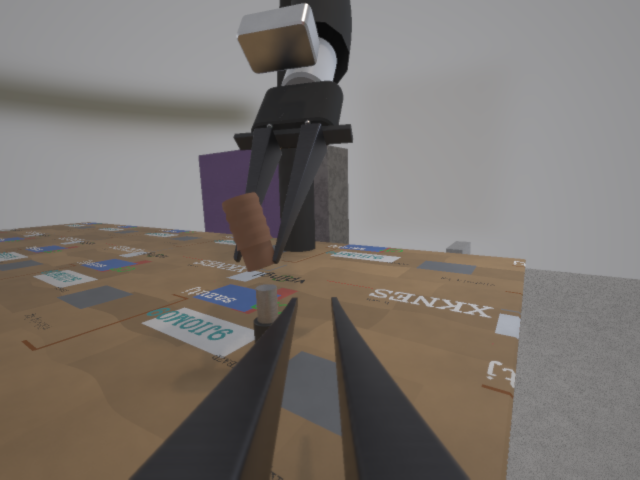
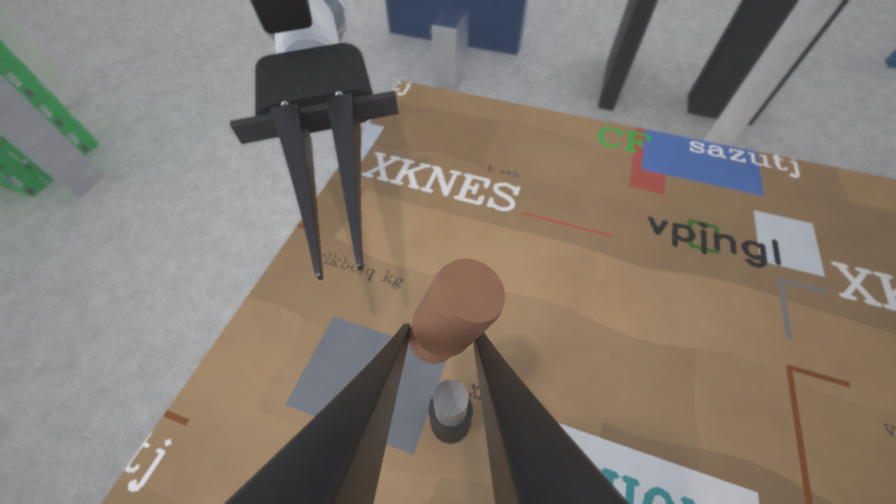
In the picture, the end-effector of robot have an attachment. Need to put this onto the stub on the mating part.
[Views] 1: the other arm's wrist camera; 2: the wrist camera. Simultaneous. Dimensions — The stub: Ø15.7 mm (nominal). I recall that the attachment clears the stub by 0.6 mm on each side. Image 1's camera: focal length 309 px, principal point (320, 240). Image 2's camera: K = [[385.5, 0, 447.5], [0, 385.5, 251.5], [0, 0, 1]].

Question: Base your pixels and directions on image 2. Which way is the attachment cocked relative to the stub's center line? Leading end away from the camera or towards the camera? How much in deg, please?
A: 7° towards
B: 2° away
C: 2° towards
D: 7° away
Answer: B
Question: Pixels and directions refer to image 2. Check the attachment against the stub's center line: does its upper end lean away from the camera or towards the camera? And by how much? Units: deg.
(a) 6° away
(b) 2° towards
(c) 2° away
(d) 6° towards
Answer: b
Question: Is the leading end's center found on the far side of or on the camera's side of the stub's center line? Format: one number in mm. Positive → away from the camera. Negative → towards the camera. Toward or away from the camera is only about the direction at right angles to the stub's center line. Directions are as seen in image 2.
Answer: 19.3
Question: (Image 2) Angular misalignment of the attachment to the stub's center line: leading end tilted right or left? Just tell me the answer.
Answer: left
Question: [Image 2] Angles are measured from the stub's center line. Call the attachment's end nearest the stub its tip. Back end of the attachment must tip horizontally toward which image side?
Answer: Left
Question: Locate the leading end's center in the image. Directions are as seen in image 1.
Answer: (263, 266)
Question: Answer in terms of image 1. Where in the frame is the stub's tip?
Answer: (266, 287)
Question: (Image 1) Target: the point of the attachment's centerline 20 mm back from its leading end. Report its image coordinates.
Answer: (253, 238)
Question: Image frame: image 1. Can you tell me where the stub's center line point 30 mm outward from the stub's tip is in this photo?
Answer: (263, 248)
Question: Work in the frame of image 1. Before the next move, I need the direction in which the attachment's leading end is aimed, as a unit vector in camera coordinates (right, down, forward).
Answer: [0.32, 0.95, 0.06]
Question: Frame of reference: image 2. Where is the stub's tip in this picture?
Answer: (450, 397)
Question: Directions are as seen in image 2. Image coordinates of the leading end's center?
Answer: (432, 339)
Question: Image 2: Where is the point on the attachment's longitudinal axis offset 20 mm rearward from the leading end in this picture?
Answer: (446, 321)
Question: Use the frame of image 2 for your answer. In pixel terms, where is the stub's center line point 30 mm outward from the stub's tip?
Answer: (450, 377)
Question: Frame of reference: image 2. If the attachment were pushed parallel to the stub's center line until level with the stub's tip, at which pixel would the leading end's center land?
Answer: (434, 355)
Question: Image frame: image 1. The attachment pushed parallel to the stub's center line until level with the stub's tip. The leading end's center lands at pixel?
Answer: (264, 296)
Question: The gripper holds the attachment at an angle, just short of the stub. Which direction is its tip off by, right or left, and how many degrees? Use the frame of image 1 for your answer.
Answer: Right, 15 degrees
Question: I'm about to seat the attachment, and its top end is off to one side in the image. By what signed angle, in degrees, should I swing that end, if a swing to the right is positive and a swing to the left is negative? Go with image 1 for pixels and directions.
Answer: 15°
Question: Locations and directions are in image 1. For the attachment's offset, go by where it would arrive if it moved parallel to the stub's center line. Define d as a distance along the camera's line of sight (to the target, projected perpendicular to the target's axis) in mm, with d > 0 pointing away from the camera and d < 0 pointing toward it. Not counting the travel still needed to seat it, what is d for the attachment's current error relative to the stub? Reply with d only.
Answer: -20.3
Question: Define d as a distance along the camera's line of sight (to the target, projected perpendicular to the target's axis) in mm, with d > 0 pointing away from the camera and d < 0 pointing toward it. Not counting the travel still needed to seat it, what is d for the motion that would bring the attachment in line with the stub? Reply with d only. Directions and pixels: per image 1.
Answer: 20.3
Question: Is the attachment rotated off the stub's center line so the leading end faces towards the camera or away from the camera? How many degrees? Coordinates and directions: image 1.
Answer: 9° towards
